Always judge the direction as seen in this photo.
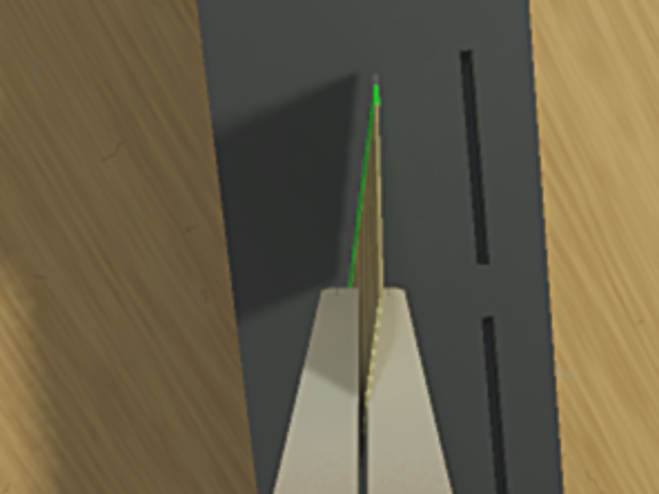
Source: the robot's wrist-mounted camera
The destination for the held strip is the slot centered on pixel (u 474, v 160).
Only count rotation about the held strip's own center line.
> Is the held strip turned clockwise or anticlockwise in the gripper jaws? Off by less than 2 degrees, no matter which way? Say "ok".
Clockwise

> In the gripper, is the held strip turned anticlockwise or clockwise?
Clockwise
